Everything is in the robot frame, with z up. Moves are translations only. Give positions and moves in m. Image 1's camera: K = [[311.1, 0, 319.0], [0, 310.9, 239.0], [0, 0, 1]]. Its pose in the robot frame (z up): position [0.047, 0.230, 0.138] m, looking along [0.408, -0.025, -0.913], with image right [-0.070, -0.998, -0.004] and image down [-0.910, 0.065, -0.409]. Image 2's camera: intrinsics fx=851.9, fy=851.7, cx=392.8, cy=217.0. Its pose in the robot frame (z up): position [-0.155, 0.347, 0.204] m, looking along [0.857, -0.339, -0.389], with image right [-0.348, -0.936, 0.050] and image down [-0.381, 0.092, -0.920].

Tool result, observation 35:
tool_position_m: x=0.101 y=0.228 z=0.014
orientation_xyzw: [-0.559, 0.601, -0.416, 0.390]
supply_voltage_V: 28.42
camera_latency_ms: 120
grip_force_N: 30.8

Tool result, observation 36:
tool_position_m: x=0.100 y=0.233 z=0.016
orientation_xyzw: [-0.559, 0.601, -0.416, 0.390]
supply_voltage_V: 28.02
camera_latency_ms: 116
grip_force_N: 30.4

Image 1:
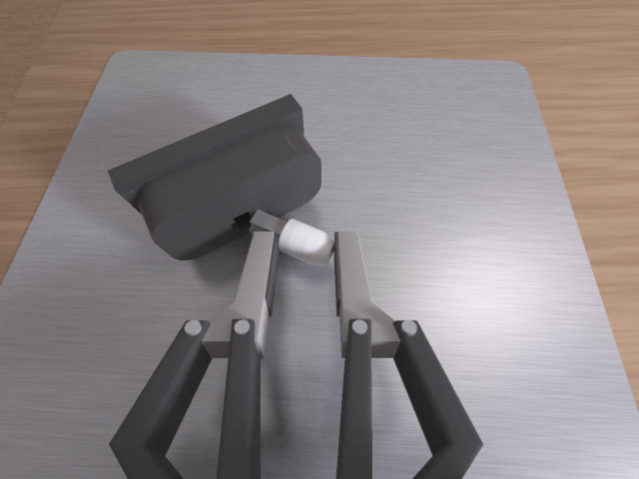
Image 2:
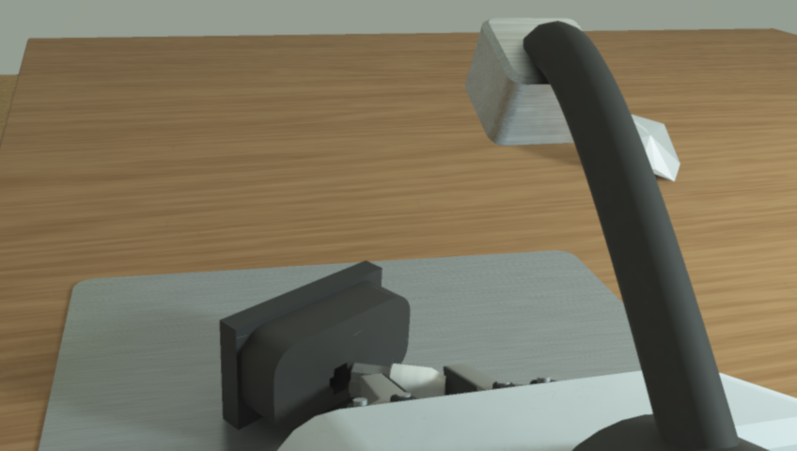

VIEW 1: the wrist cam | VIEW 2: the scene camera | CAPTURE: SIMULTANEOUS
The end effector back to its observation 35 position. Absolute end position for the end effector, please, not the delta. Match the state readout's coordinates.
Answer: x=0.101 y=0.228 z=0.014
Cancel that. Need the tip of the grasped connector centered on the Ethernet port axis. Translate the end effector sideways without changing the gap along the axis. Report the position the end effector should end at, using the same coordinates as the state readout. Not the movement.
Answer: x=0.098 y=0.237 z=0.018
